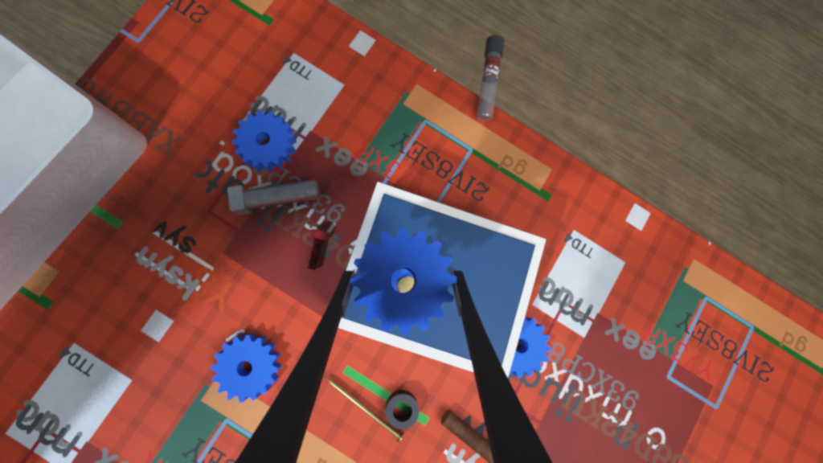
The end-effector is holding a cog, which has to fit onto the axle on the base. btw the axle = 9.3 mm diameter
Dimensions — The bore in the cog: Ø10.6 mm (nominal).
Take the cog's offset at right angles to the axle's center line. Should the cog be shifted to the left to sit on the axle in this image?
No
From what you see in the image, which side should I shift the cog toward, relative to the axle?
The right
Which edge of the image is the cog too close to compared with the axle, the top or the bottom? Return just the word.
top
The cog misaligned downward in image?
No
